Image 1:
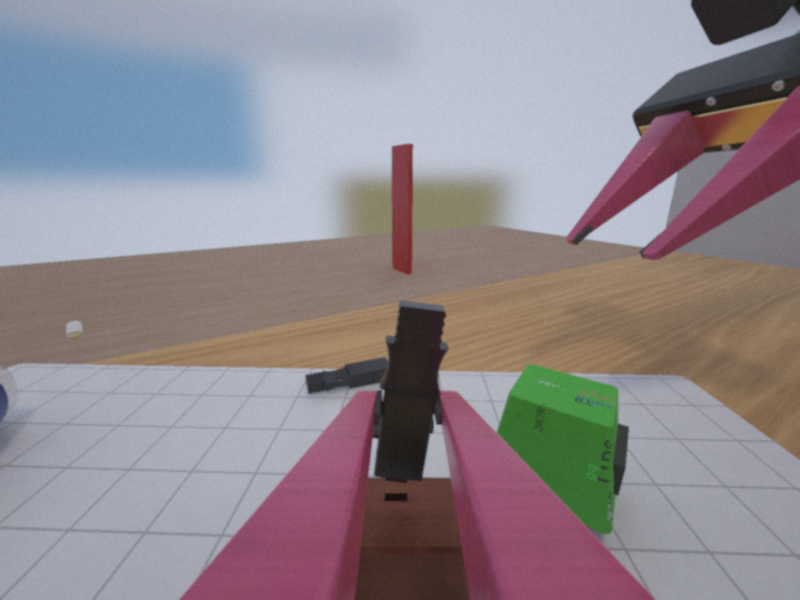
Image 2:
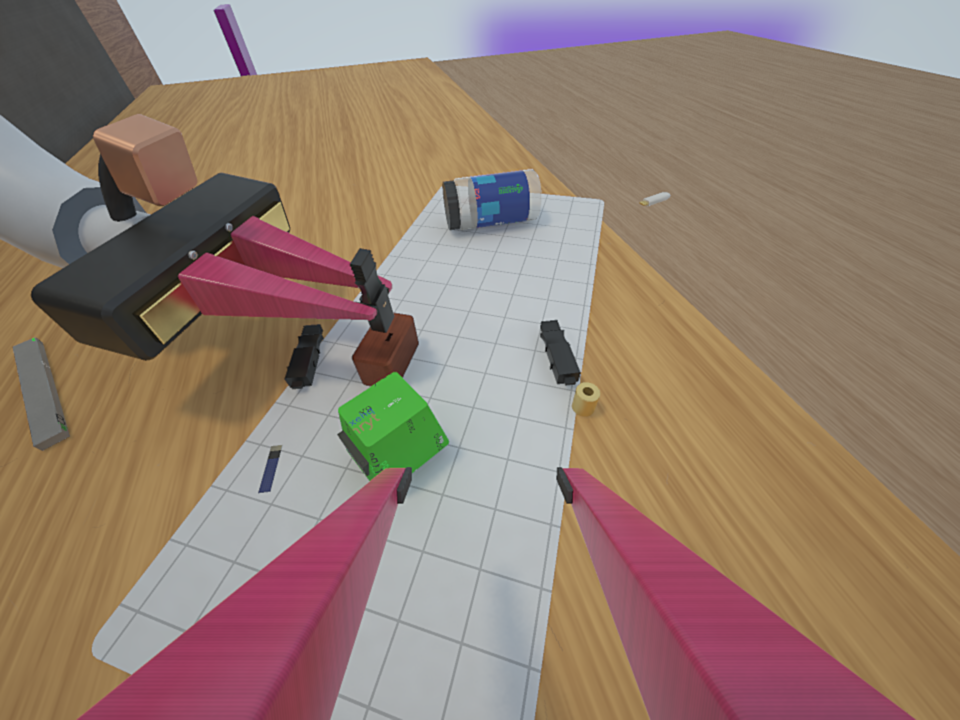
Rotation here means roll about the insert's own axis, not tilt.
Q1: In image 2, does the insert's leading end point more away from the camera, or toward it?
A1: Away
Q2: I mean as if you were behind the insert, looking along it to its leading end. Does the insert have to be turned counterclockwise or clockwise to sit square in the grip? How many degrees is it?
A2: 0°
